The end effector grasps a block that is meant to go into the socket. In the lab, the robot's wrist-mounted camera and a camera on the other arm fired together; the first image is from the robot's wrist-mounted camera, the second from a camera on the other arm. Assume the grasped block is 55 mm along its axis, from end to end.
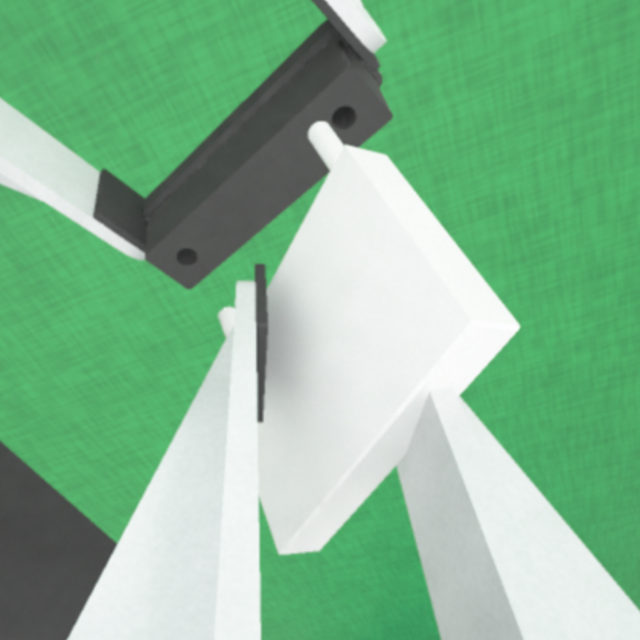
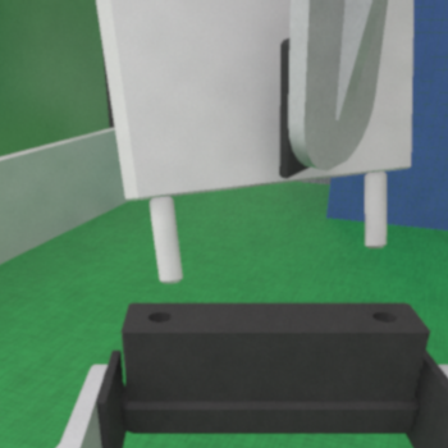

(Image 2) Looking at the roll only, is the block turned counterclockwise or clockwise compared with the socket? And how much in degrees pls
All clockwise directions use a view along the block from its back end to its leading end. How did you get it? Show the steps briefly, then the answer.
Across its leading end, its midline runs from (161, 283) to (383, 246)
Matched to the socket, that would run from (155, 276) to (408, 249)
So it's rolled about 23° counterclockwise
So: counterclockwise, 23 deg
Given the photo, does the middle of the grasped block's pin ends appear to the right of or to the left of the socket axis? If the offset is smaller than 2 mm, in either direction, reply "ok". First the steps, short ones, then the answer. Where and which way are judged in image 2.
Leading end at (280, 263), socket at (272, 317)
Gap along the axis ≈ 10.4 mm
Pushed straight in, it lands at (277, 312)
Its miss has a component of 4.2 px right
Scale that way ≈ 4.9 px/mm
Offset = 4.2 / 4.9 = 0.9 mm
So: ok
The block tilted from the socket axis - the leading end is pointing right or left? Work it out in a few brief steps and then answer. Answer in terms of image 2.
Leading end at (280, 263)
30 mm back along its center line: (270, 94)
If it were straight, that would be at (293, 91)
The difference has a component of 23.7 px left
At about 5.8 px/mm, that's 23.7 / 5.8 = 4.1 mm
Its back end leans asin(4.1 / 30) = 8° that way, so its leading end points right
So: right
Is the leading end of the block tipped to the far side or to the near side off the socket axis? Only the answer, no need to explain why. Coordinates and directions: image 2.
near side
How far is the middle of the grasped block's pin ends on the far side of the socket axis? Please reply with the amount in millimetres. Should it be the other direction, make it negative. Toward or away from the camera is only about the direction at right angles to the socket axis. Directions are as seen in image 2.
+2.6
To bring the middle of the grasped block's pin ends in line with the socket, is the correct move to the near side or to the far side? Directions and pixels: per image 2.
near side
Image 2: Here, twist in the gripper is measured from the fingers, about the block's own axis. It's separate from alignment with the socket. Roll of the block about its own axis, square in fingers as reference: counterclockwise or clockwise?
clockwise
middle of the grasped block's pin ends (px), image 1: (267, 231)
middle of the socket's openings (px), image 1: (259, 192)
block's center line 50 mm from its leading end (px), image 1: (366, 430)
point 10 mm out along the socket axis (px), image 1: (263, 219)
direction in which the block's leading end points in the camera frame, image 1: [-0.28, -0.71, 0.64]
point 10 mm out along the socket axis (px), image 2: (275, 270)
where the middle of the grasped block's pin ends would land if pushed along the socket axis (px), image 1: (263, 203)
